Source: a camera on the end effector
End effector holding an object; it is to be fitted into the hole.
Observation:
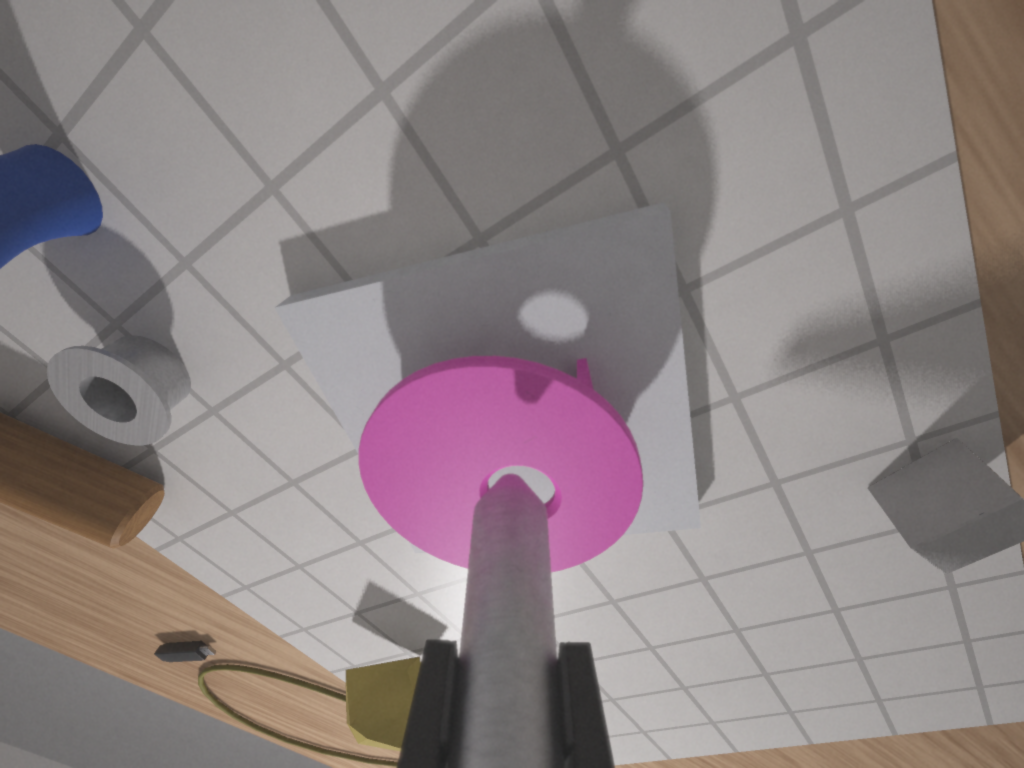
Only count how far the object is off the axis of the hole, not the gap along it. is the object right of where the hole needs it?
no

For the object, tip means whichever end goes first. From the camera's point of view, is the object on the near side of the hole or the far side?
The near side.

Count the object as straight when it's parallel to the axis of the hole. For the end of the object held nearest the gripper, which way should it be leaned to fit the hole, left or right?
left

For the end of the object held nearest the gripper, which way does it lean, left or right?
right

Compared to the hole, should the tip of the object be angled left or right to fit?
Right.
